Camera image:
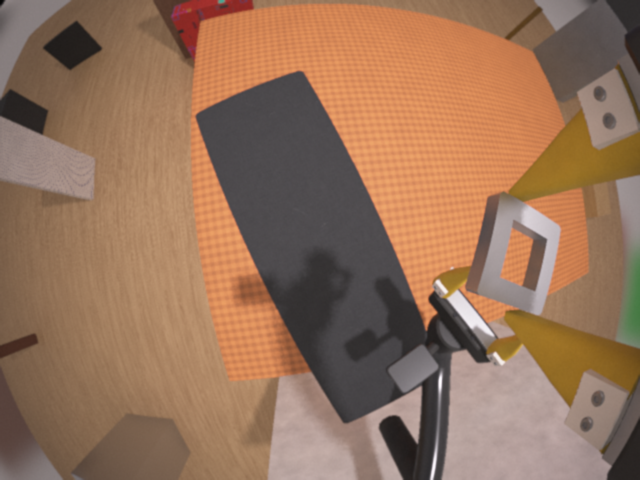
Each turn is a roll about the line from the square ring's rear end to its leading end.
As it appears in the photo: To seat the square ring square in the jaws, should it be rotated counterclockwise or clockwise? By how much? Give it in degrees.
Counterclockwise, 16°
